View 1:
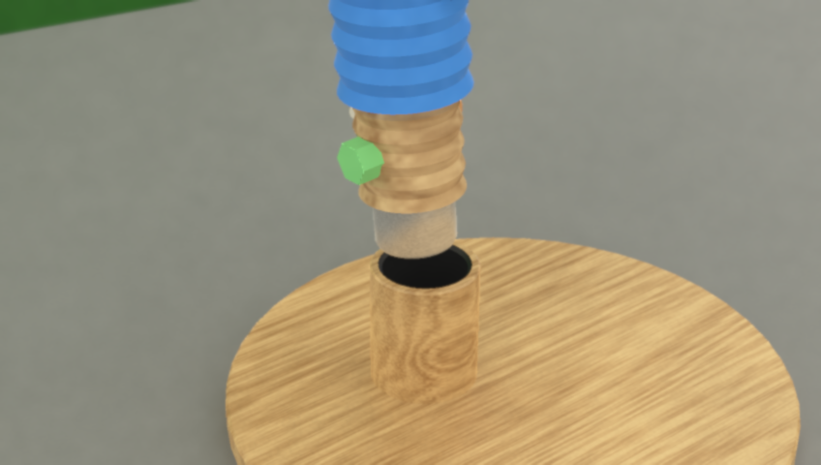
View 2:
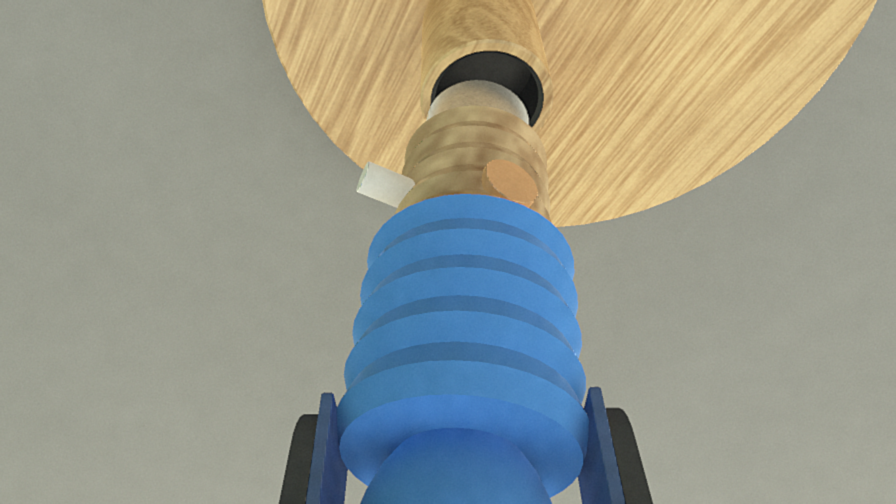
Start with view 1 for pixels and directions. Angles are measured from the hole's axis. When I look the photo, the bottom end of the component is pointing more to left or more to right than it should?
right

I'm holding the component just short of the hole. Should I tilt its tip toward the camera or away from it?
Away from the camera.

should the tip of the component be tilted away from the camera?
yes

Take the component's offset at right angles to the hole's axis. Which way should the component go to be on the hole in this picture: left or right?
right
